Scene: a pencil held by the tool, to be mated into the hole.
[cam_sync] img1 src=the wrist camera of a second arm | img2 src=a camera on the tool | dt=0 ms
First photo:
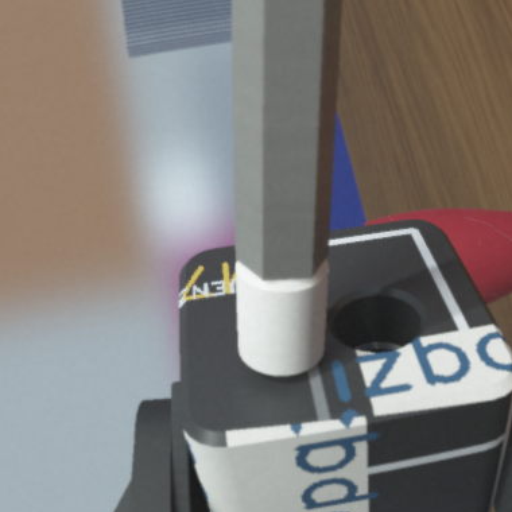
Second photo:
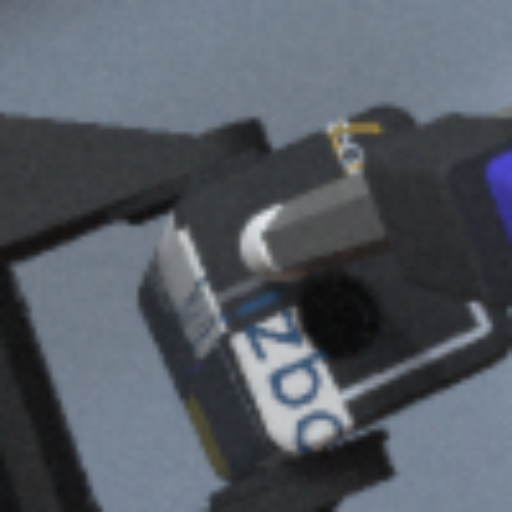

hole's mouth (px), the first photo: (377, 317)
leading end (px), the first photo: (281, 353)
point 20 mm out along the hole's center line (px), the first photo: (374, 175)
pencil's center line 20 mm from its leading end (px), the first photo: (283, 201)
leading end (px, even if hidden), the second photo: (275, 246)
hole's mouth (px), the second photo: (341, 317)
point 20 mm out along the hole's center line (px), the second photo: (365, 296)
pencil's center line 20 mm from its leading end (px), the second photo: (308, 234)
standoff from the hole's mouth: 0.6 mm
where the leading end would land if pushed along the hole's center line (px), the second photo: (274, 247)
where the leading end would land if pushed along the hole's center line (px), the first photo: (281, 357)
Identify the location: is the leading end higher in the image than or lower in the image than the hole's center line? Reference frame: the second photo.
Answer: higher
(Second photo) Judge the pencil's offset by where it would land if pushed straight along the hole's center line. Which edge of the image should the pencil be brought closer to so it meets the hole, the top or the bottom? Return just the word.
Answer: bottom
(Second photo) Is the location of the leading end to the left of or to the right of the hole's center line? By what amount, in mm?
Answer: 9.2 mm left
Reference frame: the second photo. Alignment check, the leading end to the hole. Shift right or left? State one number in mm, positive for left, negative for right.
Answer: -9.2
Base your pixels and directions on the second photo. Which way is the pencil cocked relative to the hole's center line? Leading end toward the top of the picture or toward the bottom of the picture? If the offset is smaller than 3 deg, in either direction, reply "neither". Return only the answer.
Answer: up
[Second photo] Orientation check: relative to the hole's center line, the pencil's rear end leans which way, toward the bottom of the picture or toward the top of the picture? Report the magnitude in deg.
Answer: 5 deg down
